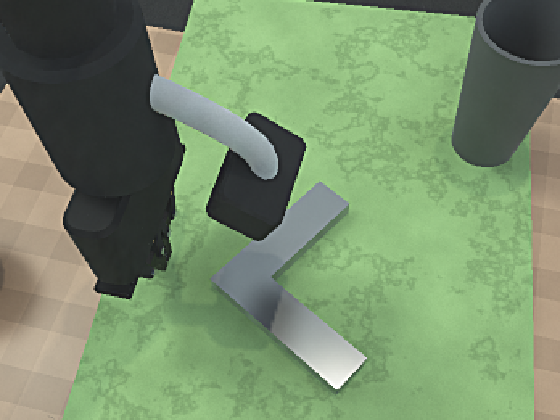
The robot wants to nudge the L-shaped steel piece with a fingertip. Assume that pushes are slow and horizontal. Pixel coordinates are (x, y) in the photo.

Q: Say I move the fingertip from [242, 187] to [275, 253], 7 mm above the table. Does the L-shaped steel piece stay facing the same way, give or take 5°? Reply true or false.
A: true
